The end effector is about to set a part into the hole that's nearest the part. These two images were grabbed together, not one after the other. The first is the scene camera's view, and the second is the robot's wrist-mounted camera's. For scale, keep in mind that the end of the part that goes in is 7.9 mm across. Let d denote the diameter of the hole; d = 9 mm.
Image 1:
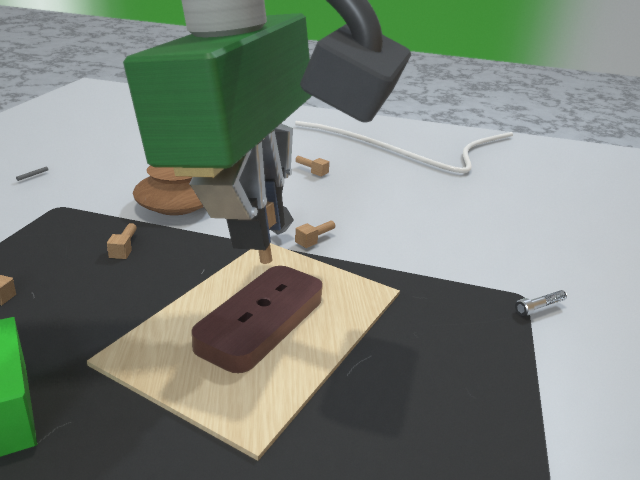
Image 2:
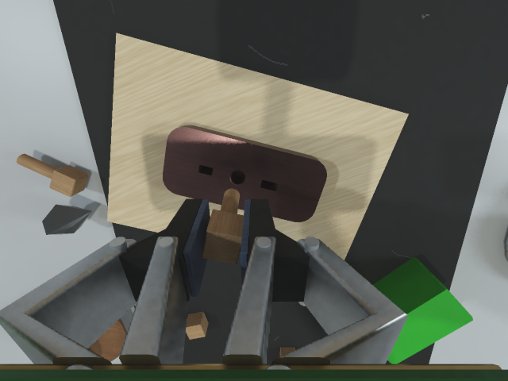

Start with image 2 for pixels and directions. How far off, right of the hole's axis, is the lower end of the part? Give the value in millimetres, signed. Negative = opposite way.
-0.3
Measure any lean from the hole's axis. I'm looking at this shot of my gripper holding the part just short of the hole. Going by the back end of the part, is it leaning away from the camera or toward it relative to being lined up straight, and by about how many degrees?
Away from the camera, 9°
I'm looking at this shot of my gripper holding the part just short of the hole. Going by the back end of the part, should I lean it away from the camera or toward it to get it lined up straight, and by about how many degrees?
Toward the camera, 9°
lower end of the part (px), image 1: [266, 260]
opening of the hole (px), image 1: [263, 301]
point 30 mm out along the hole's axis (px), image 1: [265, 263]
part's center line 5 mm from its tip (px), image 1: [265, 253]
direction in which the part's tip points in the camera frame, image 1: [0.09, 0.89, 0.46]
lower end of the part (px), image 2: [231, 195]
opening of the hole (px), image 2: [237, 178]
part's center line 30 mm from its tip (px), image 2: [224, 233]
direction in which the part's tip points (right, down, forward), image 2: [0.00, -0.49, 0.87]
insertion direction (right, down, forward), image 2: [0.01, -0.34, 0.94]
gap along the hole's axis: 32.2 mm
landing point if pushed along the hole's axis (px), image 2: [237, 176]
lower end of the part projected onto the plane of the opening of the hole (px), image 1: [264, 302]
